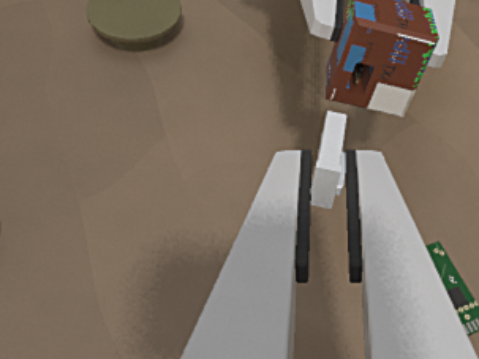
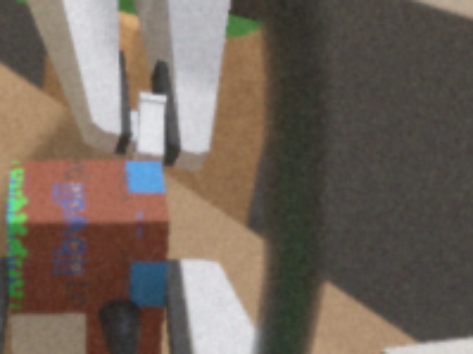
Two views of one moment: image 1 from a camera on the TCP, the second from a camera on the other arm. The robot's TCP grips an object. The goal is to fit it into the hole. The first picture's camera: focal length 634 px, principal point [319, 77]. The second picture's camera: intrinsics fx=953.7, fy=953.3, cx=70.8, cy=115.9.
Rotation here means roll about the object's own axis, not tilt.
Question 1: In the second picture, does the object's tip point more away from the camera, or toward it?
Toward
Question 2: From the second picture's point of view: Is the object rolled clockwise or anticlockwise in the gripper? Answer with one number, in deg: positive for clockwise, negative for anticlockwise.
-10
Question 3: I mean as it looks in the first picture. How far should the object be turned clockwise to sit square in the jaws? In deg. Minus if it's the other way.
-10
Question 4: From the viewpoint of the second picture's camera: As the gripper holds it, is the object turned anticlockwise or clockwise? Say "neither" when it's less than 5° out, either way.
Anticlockwise
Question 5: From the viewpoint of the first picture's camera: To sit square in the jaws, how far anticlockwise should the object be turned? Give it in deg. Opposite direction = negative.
10
